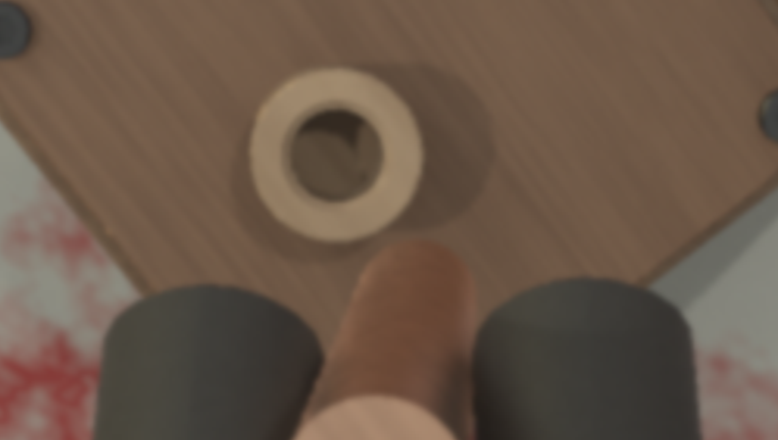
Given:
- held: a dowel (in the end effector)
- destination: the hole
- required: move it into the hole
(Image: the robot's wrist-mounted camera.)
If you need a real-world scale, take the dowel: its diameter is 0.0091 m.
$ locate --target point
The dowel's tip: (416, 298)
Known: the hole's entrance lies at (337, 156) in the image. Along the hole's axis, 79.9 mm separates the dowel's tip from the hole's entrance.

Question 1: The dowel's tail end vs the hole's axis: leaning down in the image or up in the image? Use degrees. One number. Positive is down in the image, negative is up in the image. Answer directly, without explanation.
0

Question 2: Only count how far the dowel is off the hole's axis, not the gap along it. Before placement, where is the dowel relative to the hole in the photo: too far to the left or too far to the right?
It's too far to the right.

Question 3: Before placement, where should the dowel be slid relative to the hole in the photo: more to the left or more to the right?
It should be slid more to the left.

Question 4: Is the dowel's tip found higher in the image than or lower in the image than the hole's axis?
lower

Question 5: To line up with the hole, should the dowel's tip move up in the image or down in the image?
up

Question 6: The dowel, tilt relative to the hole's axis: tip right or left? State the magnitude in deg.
right, 6°

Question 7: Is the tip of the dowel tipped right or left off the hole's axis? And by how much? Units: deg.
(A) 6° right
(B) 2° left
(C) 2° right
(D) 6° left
A
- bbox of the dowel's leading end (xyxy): [357, 239, 476, 357]
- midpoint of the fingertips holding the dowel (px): (399, 352)
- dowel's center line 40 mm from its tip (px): (393, 404)
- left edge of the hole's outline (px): (289, 157)
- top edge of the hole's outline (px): (336, 109)
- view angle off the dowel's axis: 9°
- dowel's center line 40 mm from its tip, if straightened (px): (467, 400)
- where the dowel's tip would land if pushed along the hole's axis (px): (364, 193)
